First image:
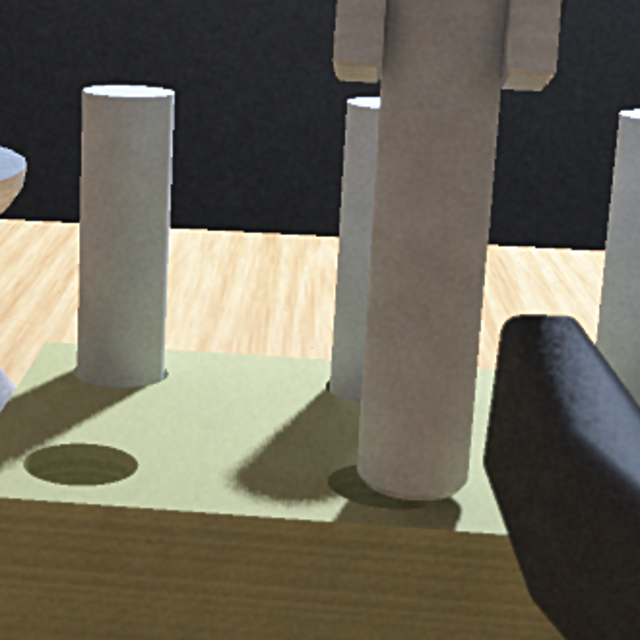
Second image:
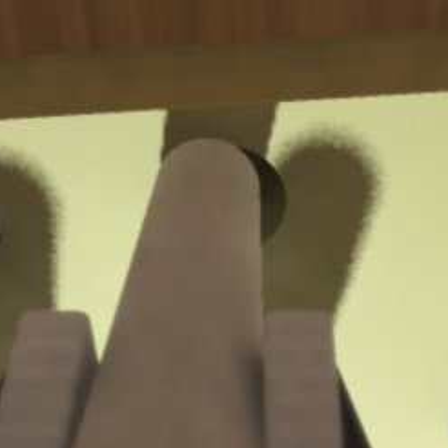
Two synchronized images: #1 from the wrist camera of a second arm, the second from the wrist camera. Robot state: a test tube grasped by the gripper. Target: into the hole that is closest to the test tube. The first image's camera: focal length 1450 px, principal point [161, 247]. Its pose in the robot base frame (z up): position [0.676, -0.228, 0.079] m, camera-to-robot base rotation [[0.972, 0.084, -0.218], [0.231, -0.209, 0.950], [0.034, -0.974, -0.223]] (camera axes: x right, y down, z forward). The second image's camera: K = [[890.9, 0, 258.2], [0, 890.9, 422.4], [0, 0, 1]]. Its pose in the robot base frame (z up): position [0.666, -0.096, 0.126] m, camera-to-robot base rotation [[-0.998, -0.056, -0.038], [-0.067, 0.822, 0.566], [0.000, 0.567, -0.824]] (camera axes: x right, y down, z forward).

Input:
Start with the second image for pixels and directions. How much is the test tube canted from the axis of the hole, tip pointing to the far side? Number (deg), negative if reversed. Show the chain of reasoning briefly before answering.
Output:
If it were straight, the test tube would be seen about 20° from end-on
It's seen about 18° from end-on
Its rear end leans 20 - 18 = 2° to the near side, so its tip points to the far side
So: +2
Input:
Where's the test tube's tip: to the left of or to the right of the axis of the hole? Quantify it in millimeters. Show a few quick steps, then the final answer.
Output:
Tip at [207, 188], hole at [231, 201]
Gap along the axis ≈ 2.2 mm
Pushed straight in, it lands at [208, 182]
Its miss has a component of 24.7 px left
Scale that way ≈ 7.4 px/mm
Offset = 24.7 / 7.4 = 3.3 mm
So: 3.3 mm left
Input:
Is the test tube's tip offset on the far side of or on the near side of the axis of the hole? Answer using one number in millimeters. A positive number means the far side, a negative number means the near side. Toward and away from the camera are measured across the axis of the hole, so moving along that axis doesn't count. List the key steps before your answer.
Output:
The second image: tip at [207, 188], hole at [231, 201]
The first image: tip at [411, 479], hole at [386, 485]
Let g be the gap along the axis, d the offset away from the second image's camera, and s the offset to the right in the second image
s ≈ -3.3 mm
In the second image it looks -1.5 mm out along the axis: 0.35 g + 0.93 d + 0.04 s = -1.5
In the first image it looks 1.0 mm out along the axis: 0.93 g + 0.37 d + 0.04 s = 1.0
Solving: g = 2.1 mm, d = -2.3 mm
So: -2.3
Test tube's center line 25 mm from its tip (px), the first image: [425, 288]
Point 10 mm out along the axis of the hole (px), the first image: [391, 411]
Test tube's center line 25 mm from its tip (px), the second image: [198, 260]
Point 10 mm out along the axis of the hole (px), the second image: [229, 230]
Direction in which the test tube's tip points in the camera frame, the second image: [0.00, -0.54, 0.84]
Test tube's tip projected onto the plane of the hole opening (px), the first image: [410, 495]
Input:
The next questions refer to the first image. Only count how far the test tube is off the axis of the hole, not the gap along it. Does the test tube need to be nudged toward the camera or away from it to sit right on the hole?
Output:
Away from it
